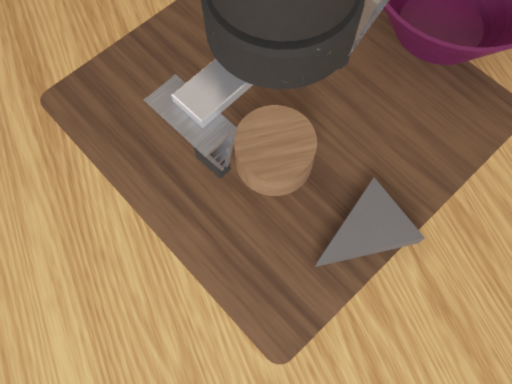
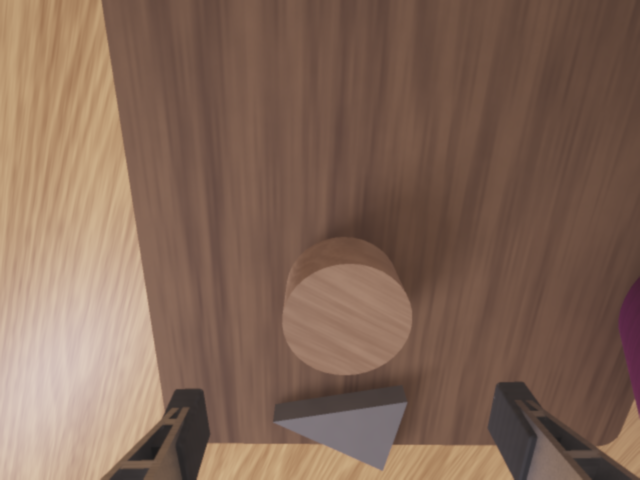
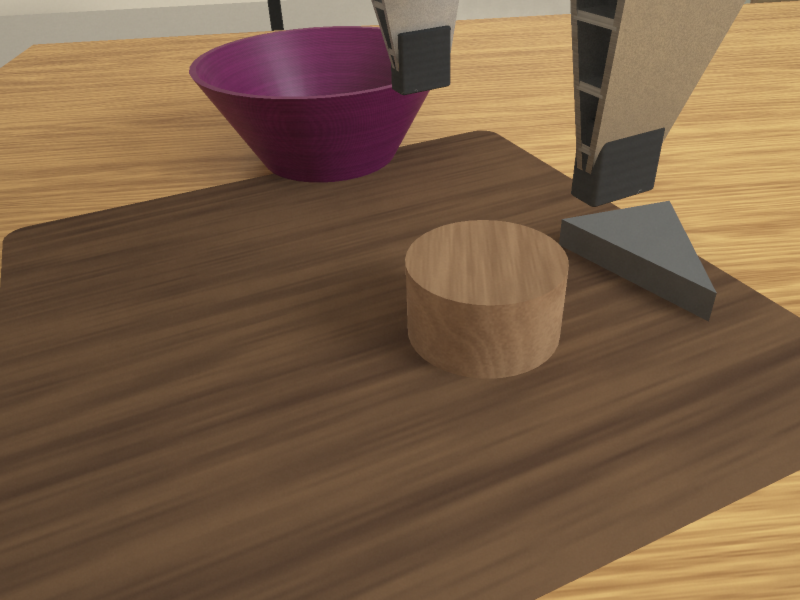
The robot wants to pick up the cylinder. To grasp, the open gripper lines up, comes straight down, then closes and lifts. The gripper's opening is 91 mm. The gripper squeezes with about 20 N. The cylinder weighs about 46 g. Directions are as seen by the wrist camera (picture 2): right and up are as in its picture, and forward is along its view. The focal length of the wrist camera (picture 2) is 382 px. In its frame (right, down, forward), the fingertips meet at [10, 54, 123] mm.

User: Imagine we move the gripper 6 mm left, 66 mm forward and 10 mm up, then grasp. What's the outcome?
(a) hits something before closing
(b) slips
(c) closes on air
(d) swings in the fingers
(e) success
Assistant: e

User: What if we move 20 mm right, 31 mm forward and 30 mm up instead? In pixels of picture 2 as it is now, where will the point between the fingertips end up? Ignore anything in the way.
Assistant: [393, 300]

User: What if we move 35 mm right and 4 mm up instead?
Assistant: [458, 395]

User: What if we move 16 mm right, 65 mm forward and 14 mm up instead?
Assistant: [372, 322]

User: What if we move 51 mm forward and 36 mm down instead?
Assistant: [341, 438]
